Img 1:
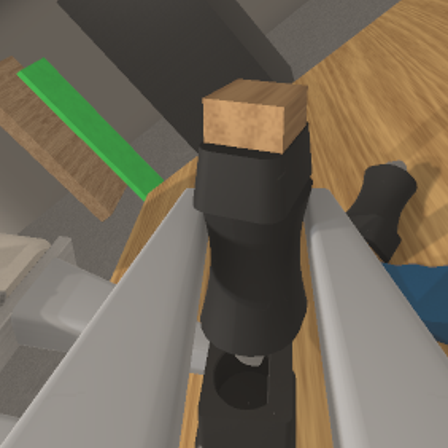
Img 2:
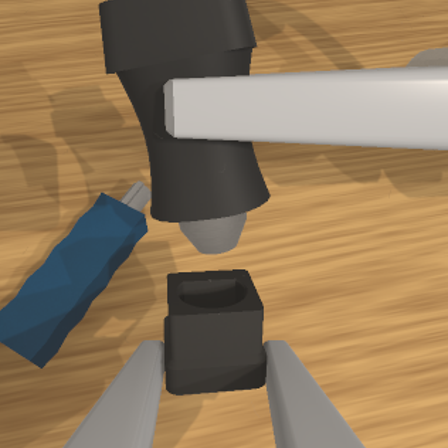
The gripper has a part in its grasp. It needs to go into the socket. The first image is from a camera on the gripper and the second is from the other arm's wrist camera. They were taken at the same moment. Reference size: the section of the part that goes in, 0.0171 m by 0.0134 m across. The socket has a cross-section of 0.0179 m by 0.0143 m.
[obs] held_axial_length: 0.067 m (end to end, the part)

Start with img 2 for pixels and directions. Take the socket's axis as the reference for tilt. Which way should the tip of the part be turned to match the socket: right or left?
Left
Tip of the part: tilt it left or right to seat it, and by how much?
Left by 10°
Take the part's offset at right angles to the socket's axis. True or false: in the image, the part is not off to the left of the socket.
True
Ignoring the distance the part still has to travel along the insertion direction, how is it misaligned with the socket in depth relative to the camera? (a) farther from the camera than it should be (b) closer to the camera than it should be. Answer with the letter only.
a
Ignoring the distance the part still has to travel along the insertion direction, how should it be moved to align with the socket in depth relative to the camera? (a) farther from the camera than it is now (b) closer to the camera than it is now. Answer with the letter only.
b
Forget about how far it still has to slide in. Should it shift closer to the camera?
Yes
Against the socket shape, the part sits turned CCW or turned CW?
CW
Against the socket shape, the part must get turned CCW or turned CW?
CCW
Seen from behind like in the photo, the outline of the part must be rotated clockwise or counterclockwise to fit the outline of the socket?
counterclockwise
